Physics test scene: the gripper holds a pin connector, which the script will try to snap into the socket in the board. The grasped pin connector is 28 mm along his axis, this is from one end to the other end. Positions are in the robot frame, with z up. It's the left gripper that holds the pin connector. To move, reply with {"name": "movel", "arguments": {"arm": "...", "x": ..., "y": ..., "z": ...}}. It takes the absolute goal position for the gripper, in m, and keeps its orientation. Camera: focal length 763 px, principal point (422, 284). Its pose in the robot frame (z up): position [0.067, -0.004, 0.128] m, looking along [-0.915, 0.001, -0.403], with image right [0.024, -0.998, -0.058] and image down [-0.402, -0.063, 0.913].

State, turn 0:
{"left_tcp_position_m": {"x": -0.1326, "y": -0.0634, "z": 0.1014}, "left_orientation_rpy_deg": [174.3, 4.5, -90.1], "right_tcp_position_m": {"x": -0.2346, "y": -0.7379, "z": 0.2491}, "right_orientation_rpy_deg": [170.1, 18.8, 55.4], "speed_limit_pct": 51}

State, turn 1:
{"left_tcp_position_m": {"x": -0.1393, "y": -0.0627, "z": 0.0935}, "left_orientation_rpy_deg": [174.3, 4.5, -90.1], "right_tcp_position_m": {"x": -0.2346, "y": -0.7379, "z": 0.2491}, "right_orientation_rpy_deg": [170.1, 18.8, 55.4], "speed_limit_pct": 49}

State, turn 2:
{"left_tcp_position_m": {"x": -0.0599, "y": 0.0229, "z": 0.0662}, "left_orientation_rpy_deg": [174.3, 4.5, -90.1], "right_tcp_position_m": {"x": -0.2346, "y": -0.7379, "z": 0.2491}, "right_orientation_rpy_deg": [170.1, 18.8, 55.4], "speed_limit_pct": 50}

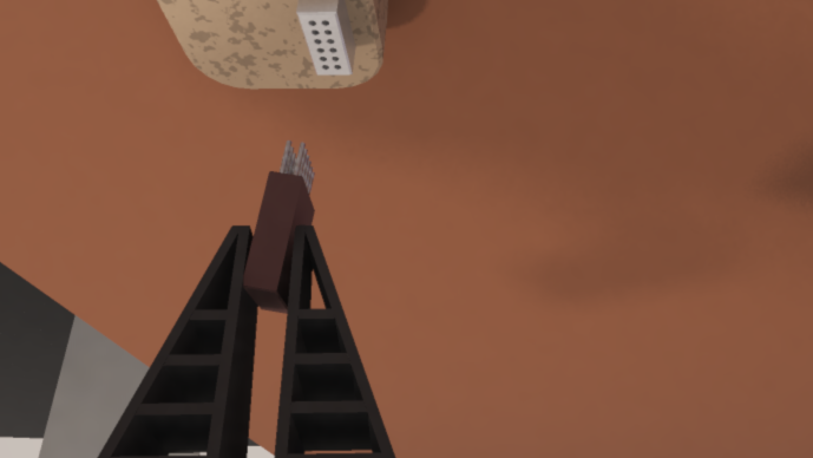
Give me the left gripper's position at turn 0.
{"x": -0.1326, "y": -0.0634, "z": 0.1014}
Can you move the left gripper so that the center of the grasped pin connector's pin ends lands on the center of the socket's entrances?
{"name": "movel", "arguments": {"arm": "left", "x": -0.0576, "y": 0.0208, "z": 0.0414}}
